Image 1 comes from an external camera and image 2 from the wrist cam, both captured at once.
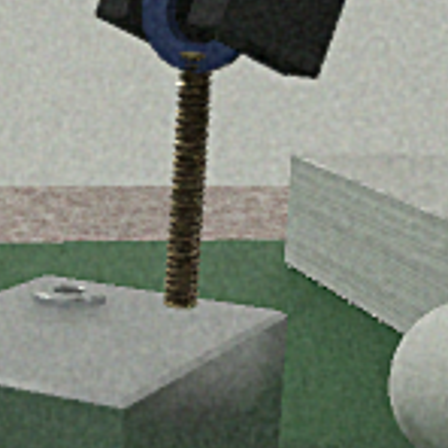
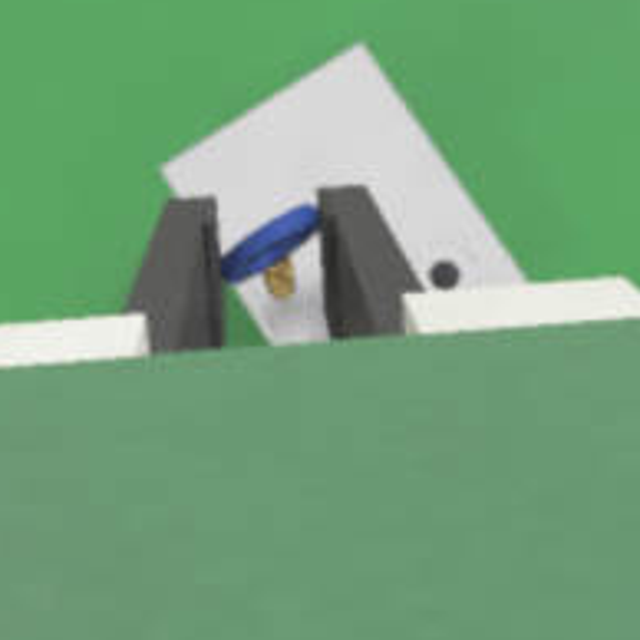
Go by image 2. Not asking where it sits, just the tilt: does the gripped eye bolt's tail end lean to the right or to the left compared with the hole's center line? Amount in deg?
Left, 1 degree
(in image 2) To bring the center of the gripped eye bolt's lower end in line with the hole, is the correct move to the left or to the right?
Right
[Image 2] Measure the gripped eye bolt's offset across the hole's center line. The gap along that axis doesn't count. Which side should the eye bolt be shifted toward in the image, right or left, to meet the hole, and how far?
Right, 27 mm
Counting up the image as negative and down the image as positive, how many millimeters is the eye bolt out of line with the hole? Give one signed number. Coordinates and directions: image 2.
+2 mm
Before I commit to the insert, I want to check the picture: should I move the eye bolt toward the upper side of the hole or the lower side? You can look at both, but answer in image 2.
Move it toward the upper side in the picture.
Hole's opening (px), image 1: (69, 289)
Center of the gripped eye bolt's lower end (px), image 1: (180, 305)
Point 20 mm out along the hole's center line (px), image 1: (74, 158)
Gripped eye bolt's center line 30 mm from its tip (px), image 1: (194, 86)
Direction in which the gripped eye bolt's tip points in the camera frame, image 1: [-0.05, 0.97, 0.23]
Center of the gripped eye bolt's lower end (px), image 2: (281, 284)
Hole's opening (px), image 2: (445, 274)
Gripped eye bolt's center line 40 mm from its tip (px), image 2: (270, 244)
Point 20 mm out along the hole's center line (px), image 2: (459, 255)
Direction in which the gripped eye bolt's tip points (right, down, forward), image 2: [0.02, 0.21, 0.98]
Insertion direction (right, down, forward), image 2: [0.01, 0.21, 0.98]
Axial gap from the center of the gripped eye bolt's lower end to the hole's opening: 4 mm
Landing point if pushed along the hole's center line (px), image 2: (281, 288)
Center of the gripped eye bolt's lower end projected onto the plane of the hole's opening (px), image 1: (178, 331)
